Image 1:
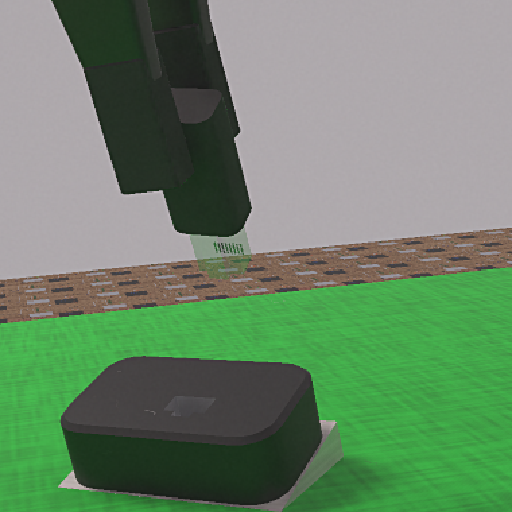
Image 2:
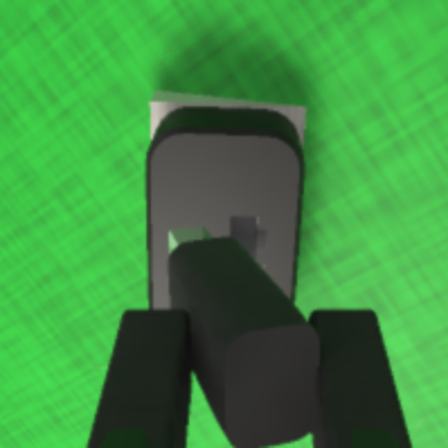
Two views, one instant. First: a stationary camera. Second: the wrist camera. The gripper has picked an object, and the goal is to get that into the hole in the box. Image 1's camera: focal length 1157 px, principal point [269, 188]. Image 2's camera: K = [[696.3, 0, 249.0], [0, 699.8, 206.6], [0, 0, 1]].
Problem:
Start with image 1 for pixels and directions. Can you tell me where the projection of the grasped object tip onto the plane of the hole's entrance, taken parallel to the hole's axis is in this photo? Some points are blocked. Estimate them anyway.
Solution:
[251, 384]
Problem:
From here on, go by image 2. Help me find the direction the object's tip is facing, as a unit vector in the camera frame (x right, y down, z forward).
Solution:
[-0.31, -0.28, 0.91]
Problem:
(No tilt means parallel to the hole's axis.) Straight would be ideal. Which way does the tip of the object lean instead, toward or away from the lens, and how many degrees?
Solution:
Away from the lens, 8°
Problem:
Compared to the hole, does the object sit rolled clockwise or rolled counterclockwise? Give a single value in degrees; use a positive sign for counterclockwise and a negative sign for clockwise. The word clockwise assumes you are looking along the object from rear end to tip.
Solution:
2
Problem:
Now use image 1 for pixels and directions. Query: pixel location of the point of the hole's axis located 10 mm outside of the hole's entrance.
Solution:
[181, 369]
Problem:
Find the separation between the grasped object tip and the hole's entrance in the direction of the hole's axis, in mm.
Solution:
34.2 mm
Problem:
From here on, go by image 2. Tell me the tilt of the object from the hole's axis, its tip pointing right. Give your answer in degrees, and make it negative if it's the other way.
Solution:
-17
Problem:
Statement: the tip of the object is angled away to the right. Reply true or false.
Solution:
false
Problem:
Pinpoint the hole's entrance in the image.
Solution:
[243, 238]
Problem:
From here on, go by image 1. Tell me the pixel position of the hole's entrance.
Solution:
[189, 404]
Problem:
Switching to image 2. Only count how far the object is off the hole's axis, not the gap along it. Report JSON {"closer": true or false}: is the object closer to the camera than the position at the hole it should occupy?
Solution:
{"closer": true}
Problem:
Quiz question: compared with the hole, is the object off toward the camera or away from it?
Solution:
Toward it
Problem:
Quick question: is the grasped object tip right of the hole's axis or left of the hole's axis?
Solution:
Left
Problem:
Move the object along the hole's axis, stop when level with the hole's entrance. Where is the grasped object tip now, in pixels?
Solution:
[198, 188]
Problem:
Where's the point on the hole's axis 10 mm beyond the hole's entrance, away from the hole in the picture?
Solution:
[243, 257]
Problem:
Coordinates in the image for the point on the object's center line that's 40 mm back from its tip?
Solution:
[252, 356]
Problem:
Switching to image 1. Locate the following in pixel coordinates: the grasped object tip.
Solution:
[226, 263]
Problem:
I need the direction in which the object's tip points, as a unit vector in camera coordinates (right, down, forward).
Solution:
[0.18, 0.76, 0.62]
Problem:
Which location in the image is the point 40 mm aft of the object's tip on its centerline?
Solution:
[189, 135]
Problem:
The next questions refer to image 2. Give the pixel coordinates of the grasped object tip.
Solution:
[186, 256]
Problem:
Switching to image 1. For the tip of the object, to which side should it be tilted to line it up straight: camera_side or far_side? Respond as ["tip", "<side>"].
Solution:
["tip", "camera_side"]
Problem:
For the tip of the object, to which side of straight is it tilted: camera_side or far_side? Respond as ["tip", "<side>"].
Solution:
["tip", "far_side"]
